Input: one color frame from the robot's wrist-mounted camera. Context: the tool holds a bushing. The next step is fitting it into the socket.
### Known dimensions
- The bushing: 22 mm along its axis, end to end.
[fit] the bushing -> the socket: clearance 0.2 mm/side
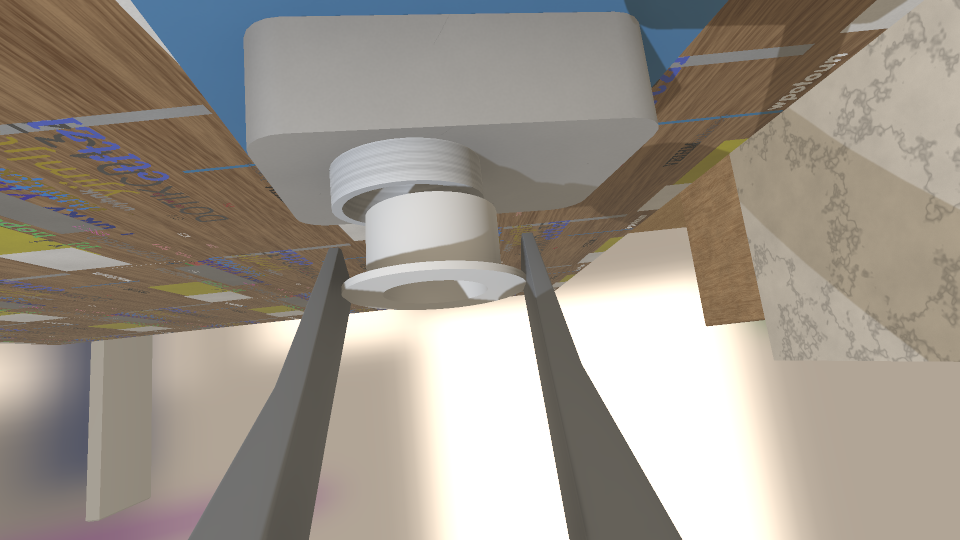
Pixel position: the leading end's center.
[431, 217]

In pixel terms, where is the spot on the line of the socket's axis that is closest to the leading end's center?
[410, 219]

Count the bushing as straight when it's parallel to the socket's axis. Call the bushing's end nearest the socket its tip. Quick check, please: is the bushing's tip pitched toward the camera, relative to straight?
No

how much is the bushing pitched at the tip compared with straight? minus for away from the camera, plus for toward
-5°

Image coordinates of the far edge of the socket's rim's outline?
[412, 224]

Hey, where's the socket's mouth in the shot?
[409, 207]

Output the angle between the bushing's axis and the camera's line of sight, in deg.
69

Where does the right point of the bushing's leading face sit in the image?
[495, 214]

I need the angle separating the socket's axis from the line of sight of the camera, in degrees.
73

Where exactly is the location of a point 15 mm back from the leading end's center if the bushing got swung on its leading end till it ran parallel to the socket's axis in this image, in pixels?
[436, 268]

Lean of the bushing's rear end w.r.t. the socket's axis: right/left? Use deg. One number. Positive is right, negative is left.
-2

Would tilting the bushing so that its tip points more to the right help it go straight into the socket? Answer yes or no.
no

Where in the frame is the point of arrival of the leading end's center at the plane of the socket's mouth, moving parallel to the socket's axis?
[430, 204]

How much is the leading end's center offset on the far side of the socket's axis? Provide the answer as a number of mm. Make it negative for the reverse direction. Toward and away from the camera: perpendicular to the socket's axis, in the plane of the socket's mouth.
-1
